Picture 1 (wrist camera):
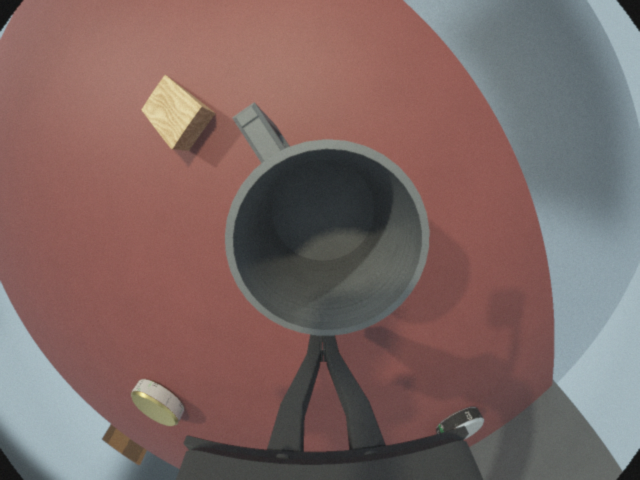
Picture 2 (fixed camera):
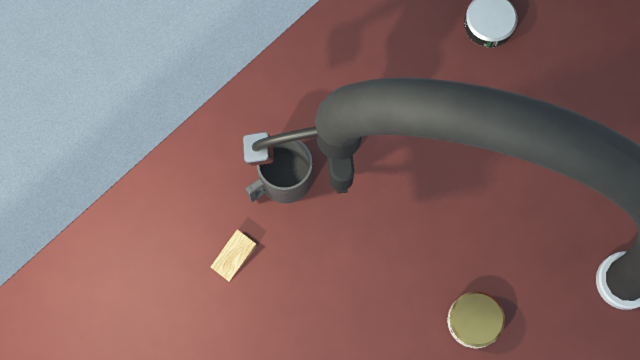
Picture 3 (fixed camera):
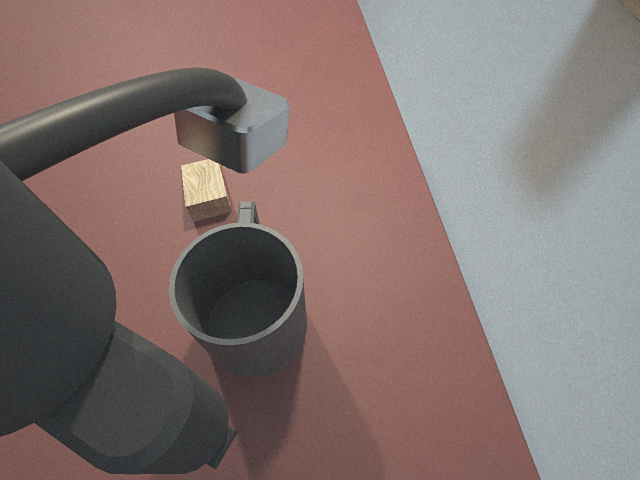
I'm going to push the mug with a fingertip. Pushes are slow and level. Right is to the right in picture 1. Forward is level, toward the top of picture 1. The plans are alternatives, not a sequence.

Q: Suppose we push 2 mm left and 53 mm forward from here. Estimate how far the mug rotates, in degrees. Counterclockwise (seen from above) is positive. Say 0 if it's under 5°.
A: 0

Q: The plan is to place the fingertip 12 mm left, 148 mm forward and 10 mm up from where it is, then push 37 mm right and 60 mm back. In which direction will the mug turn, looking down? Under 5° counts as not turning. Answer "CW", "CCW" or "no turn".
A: CW
